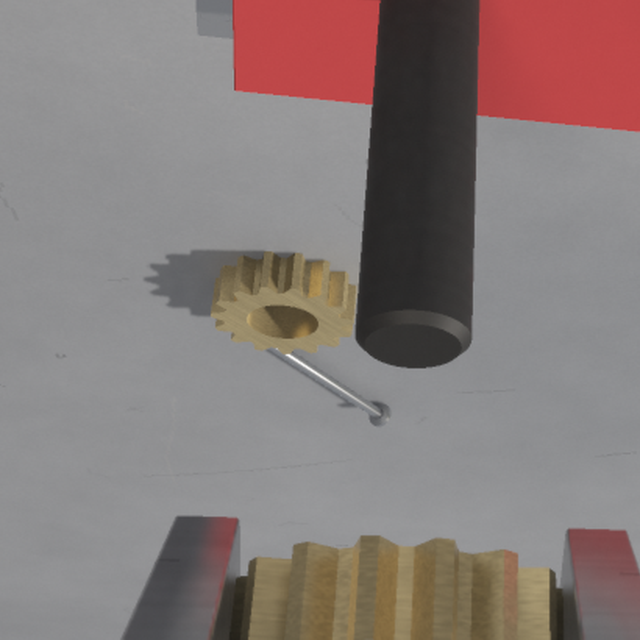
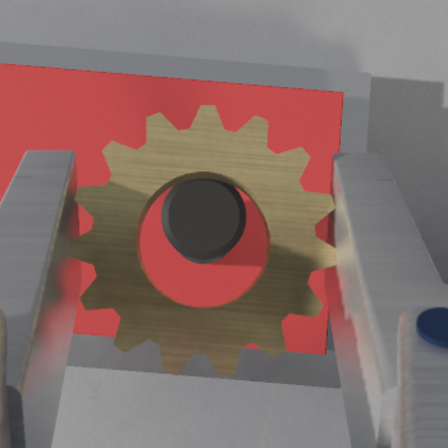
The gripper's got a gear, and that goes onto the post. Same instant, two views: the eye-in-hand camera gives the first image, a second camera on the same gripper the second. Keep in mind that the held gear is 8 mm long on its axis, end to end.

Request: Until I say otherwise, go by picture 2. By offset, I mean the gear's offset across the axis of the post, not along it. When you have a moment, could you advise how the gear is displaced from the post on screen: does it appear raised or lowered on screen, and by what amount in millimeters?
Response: Lowered, 4.2 mm

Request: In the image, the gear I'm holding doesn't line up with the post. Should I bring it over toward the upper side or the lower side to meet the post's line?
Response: upper
